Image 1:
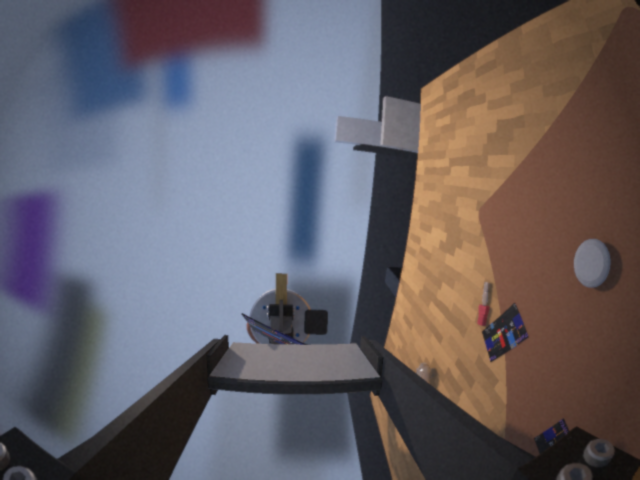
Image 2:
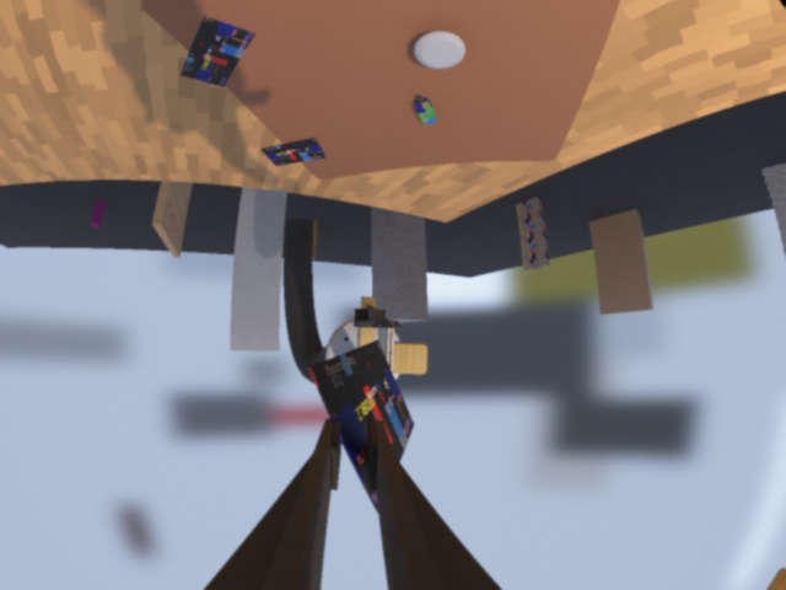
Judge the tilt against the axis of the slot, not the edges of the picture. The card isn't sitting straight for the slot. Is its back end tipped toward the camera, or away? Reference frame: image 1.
Away

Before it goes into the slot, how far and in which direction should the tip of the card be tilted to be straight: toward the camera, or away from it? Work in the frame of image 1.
23° away from the camera

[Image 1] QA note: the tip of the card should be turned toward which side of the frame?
Left

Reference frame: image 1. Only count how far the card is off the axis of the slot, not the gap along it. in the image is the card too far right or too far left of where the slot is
too far left

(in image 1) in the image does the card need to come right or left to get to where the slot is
right

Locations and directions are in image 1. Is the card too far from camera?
No

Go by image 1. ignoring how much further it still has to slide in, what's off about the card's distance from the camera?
it's too close

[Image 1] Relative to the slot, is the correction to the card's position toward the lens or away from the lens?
Away from the lens
